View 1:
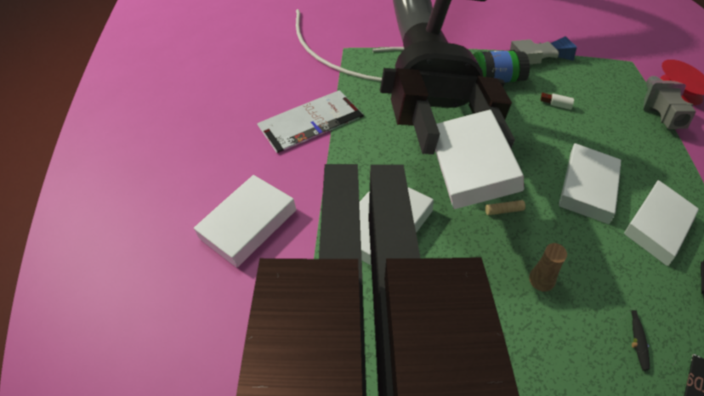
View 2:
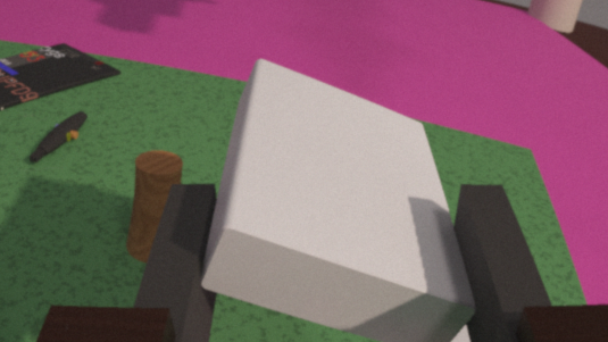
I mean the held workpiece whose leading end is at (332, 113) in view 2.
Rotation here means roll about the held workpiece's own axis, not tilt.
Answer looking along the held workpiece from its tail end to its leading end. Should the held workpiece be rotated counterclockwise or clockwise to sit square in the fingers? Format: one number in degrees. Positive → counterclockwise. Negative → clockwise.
23
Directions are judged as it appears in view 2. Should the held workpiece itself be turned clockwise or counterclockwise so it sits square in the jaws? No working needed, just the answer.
counterclockwise
